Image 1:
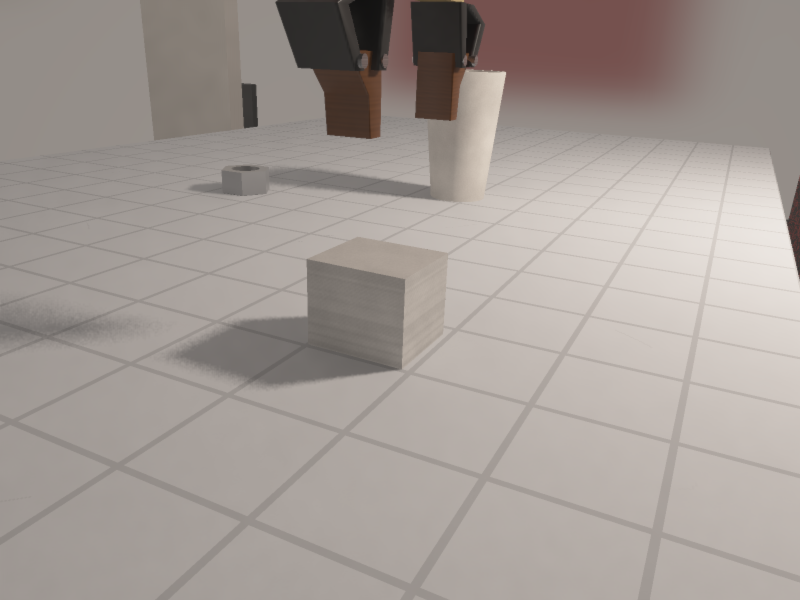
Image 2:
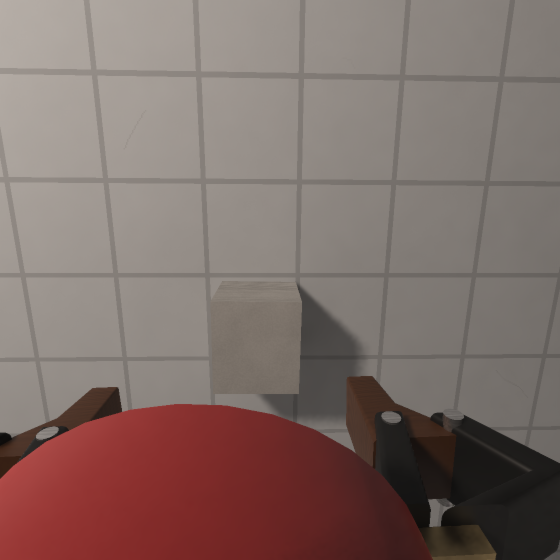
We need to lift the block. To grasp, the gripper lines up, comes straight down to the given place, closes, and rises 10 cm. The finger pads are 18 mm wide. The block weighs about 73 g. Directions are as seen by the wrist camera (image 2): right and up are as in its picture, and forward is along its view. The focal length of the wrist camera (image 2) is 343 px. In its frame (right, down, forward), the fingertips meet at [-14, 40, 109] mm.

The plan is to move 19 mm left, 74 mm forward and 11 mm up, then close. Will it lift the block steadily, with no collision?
No.

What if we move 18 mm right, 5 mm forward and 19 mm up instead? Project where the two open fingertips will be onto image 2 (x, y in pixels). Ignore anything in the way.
[184, 348] and [397, 339]

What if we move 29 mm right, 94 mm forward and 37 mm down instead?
[244, 413] and [364, 407]
